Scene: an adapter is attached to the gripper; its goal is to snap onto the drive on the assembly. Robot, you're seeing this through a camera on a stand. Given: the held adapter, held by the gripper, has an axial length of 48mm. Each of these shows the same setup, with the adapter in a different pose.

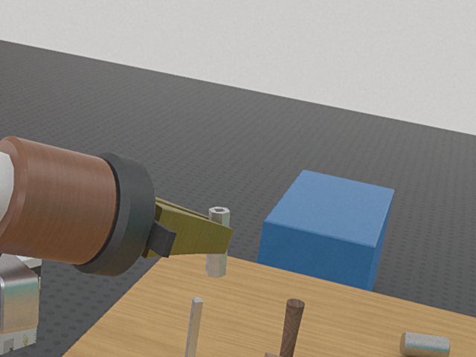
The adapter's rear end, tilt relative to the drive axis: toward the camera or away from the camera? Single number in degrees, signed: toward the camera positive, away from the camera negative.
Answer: -1
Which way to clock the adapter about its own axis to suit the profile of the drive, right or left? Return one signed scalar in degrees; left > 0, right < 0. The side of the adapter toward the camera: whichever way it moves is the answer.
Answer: -2
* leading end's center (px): (215, 274)

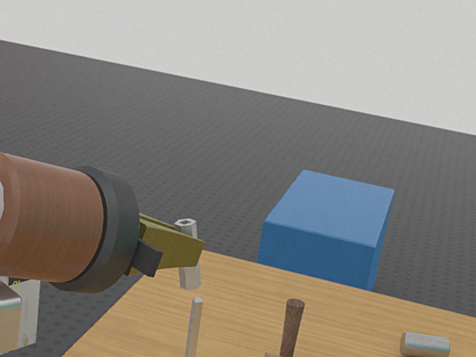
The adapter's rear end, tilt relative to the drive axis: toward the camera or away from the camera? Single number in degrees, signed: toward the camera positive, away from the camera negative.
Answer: -1
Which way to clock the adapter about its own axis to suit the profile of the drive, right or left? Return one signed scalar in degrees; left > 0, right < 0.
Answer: 20
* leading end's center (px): (190, 286)

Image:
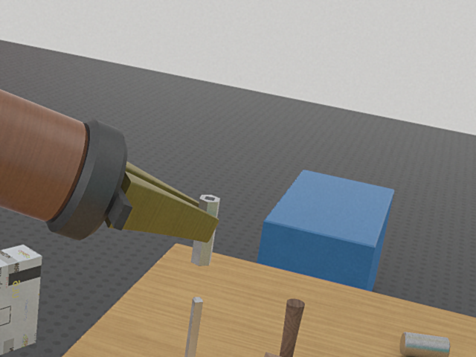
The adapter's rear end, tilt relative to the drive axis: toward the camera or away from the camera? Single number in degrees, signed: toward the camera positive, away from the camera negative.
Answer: 1
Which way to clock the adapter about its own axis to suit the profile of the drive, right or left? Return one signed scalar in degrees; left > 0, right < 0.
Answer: -28
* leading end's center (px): (200, 262)

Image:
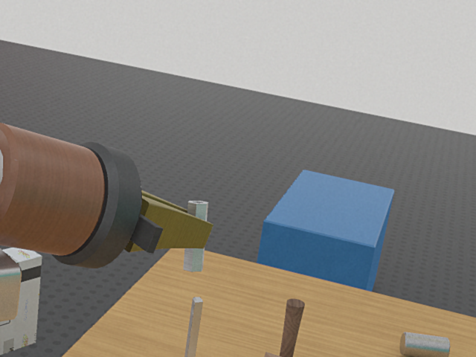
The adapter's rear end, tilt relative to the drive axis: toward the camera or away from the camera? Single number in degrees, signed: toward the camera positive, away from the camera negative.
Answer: -11
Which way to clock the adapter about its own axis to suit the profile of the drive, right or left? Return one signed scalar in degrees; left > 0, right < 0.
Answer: 34
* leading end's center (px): (193, 269)

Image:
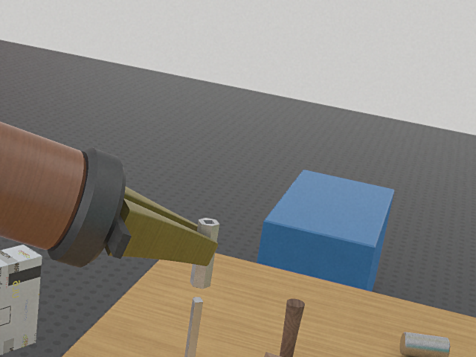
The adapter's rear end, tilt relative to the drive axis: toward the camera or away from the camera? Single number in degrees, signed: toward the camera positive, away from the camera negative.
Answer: 0
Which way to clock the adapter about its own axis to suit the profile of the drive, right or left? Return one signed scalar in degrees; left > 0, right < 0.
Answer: 0
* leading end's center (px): (200, 284)
